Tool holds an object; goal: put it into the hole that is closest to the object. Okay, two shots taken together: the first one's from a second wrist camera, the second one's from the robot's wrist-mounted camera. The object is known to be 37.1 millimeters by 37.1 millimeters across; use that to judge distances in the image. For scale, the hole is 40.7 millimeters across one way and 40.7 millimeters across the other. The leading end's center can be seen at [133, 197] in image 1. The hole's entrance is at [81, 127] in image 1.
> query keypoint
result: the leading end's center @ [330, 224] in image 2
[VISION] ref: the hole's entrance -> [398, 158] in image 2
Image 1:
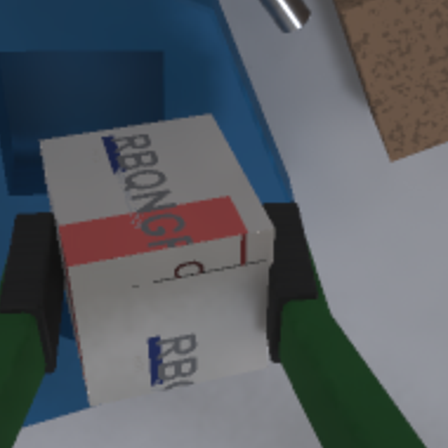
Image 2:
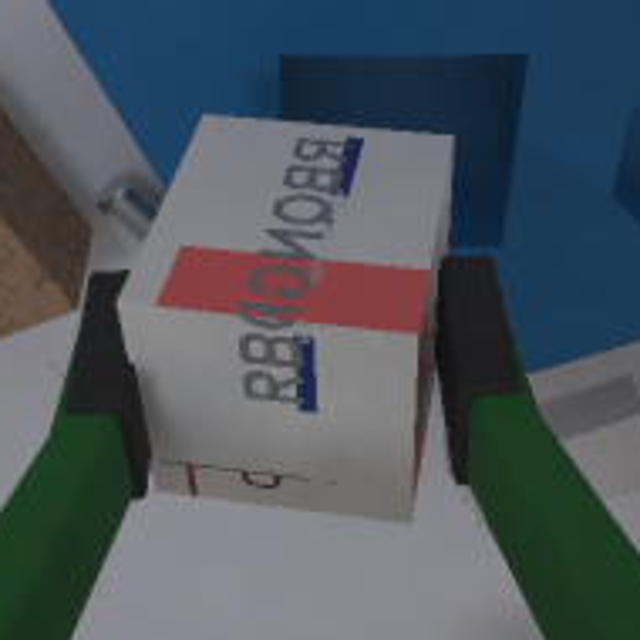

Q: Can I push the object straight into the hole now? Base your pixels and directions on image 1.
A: Not yet. Tilt the object's back end 12 degrees left and 2 degrees away from the camera, pivoting on its leading end. Shift the object 13.1 mm left and 2.7 mm toward the camera. Then guide it straight in.

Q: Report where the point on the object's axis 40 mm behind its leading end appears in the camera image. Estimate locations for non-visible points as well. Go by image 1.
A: [175, 317]

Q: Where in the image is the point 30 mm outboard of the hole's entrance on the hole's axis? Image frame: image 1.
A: [73, 201]

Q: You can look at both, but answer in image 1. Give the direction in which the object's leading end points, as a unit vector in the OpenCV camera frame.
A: [-0.26, -0.61, 0.74]

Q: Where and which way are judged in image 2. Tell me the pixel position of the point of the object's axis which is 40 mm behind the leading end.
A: [276, 413]

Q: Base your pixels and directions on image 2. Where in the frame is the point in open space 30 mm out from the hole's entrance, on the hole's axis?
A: [413, 271]

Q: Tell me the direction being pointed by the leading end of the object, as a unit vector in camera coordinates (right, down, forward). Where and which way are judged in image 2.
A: [0.17, -0.68, 0.72]

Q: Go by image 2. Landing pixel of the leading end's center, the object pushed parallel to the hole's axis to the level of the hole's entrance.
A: [325, 139]

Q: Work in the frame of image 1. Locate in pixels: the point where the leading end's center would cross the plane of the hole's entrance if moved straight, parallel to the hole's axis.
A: [134, 140]

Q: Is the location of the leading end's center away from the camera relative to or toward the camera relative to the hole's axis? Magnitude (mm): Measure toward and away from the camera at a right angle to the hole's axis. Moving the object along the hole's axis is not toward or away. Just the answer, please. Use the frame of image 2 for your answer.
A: toward, 5.4 mm

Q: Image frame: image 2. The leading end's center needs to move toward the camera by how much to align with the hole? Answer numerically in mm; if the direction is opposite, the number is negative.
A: -5.4

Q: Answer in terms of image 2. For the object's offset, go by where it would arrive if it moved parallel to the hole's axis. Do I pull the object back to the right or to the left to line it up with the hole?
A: right
